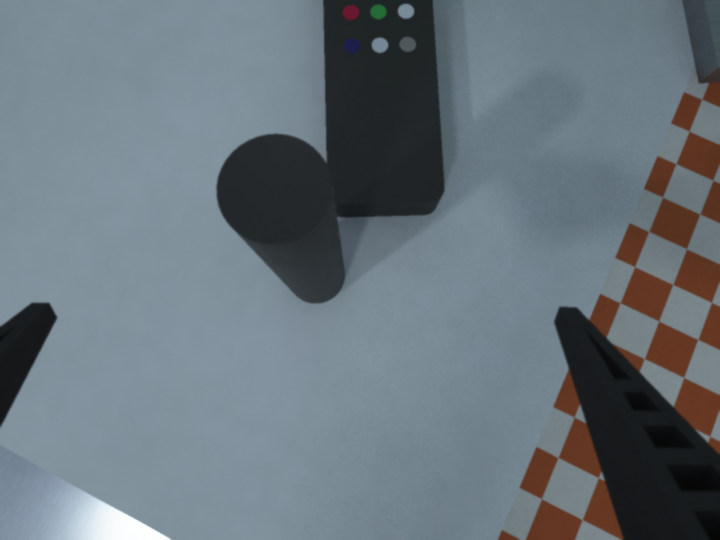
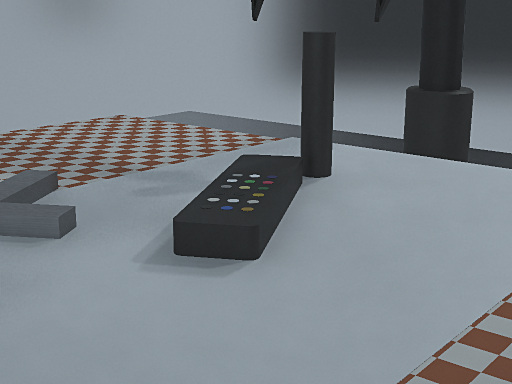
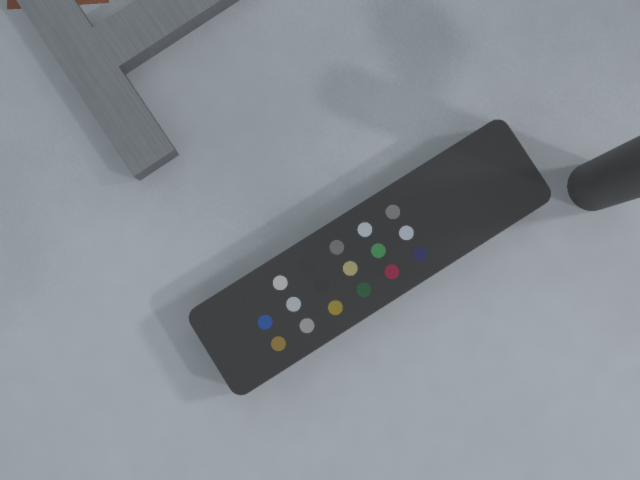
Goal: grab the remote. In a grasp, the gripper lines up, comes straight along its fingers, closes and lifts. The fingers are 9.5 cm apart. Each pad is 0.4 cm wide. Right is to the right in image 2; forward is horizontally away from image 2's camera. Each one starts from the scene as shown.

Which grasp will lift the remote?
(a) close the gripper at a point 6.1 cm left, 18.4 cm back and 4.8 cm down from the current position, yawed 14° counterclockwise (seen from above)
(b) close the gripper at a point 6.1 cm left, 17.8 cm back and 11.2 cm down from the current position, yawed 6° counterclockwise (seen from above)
(b)

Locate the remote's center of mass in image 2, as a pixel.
(248, 197)

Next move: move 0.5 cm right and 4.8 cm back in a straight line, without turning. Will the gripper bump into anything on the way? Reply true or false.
false
